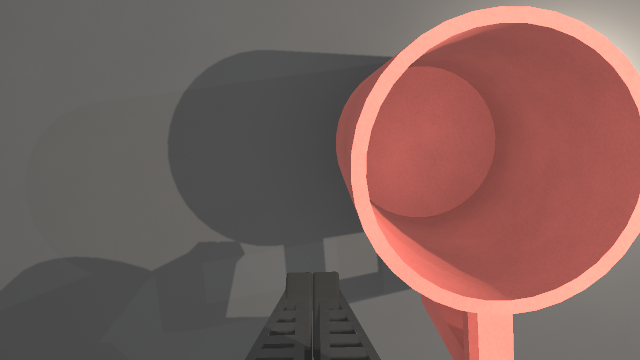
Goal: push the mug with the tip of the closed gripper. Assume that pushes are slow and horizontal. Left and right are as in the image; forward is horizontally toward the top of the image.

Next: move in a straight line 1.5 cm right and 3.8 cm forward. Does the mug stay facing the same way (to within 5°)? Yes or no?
No
